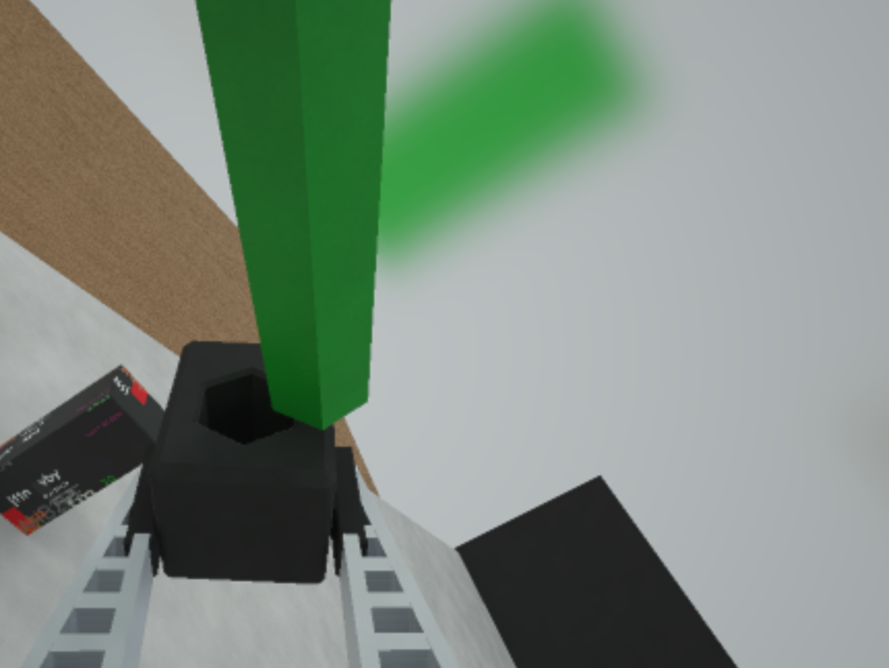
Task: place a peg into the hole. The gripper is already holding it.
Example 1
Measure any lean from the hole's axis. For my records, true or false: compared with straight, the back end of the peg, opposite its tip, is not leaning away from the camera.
True
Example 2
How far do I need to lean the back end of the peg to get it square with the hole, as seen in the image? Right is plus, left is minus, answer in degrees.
6°
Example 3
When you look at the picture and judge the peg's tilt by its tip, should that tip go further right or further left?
The tip should go further left.
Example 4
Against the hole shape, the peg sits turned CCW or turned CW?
CCW
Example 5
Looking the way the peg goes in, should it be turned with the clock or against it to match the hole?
With it
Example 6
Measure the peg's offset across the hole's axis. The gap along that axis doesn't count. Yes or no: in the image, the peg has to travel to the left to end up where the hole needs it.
Yes
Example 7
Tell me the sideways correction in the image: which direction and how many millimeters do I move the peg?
Left, 13.7 mm
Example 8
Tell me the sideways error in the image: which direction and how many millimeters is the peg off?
Right, 13.7 mm
